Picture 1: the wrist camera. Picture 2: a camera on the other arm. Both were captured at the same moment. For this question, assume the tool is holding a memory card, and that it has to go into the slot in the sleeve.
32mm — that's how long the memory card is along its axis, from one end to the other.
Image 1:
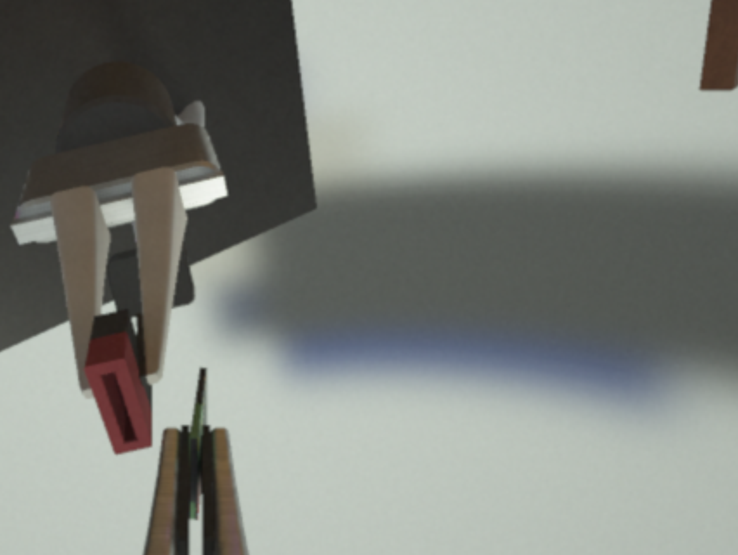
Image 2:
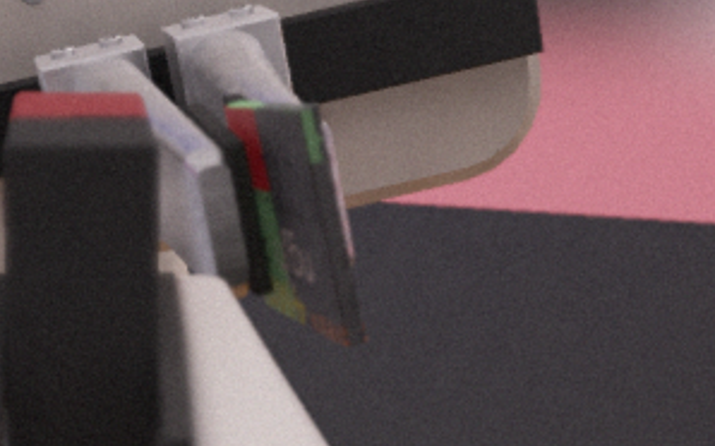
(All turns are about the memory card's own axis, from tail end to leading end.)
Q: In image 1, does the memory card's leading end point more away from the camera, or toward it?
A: away
